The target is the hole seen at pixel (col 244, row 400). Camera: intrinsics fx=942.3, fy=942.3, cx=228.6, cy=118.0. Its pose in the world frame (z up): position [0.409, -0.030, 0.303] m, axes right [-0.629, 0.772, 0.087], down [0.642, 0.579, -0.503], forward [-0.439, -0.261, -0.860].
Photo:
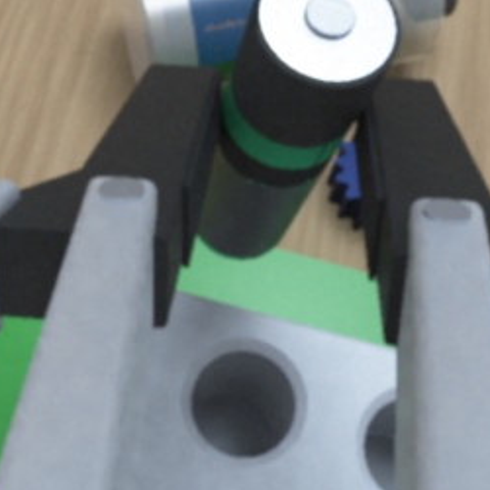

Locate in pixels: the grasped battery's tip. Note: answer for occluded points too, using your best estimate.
(238,212)
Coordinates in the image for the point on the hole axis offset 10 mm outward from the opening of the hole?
(250,385)
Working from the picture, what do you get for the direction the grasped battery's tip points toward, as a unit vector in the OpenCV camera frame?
[-0.16, 0.44, 0.88]
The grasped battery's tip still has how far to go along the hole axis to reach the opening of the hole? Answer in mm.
Unclear when looking along the axis: roughly 9 to 28 mm. A side view would settle it.
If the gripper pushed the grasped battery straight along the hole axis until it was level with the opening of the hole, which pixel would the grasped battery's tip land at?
(231,244)
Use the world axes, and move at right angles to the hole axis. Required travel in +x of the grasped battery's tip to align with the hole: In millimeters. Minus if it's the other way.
21.6
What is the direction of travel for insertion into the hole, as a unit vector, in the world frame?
[0.00, 0.00, -1.00]
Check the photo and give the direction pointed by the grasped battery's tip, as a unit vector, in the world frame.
[-0.01, -0.09, -1.00]
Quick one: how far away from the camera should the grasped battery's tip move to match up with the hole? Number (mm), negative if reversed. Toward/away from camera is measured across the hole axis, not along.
-28.0
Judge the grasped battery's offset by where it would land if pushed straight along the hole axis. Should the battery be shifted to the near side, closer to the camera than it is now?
Yes
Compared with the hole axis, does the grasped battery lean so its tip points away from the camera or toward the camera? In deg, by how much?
away, 2.4°
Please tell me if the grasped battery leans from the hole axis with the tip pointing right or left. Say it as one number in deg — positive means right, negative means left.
-4.9
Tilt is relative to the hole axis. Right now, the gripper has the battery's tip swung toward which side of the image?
Left
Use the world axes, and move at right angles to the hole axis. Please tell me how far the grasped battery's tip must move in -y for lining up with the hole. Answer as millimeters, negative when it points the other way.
-20.6
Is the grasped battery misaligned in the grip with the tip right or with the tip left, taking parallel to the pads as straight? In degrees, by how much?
left, 10.5°
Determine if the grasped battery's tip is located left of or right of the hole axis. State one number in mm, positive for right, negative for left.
-10.6
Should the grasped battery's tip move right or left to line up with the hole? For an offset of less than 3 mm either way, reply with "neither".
right
